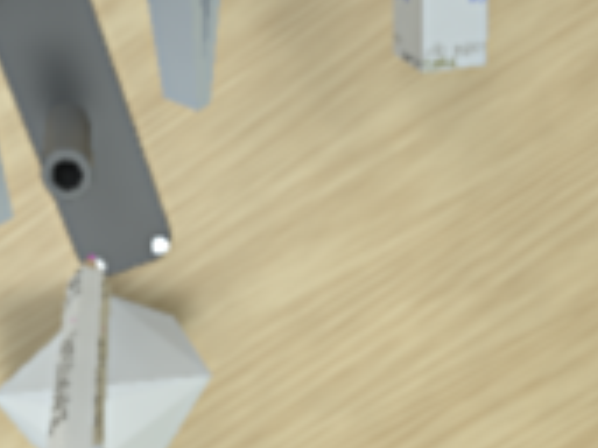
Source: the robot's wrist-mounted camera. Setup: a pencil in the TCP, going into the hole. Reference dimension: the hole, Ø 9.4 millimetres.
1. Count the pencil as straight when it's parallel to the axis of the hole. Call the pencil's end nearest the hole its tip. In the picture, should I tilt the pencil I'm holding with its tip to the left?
Yes
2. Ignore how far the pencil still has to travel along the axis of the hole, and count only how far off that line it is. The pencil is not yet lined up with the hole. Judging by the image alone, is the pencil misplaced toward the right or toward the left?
Toward the right
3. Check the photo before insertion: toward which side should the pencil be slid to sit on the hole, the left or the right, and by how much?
The left, 6.2 mm
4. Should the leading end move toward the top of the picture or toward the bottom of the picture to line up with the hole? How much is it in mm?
down, 2.4 mm
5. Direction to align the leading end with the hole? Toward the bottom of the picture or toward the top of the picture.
down
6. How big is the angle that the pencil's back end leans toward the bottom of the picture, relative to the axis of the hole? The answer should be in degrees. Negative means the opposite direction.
+2
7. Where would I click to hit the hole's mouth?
(66, 175)
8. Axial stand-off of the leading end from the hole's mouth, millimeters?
Unclear when looking along the axis: roughly 60 to 93 mm. A look from the side would help.
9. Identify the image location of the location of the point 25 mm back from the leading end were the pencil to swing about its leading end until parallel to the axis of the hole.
(93, 297)
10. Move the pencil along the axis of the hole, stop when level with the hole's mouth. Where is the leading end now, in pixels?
(88, 165)
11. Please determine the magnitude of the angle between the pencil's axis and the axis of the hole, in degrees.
3°
